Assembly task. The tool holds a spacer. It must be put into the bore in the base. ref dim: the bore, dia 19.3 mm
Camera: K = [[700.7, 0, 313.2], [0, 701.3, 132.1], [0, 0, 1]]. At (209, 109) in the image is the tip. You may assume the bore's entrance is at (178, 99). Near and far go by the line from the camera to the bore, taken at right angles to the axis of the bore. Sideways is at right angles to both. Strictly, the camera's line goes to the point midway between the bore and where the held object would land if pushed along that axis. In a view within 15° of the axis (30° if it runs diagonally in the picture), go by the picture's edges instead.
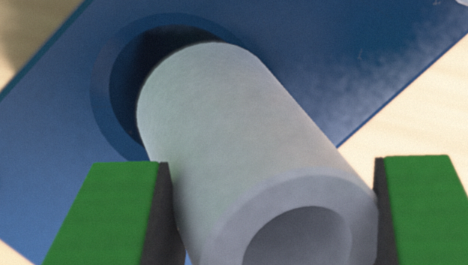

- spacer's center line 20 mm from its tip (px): (259, 192)
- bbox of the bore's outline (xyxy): [105, 28, 251, 165]
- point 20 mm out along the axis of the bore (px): (150, 164)
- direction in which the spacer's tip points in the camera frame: [-0.38, -0.45, 0.81]
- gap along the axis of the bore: 4.5 mm
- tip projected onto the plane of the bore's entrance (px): (212, 97)
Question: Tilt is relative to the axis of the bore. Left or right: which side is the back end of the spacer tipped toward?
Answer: Right
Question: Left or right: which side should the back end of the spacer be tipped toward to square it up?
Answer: Left
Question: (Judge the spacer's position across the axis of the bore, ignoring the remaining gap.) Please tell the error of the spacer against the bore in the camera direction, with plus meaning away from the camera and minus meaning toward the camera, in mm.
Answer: -2.0 mm
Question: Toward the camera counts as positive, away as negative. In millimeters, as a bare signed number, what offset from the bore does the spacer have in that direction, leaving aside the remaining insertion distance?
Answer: 2.0
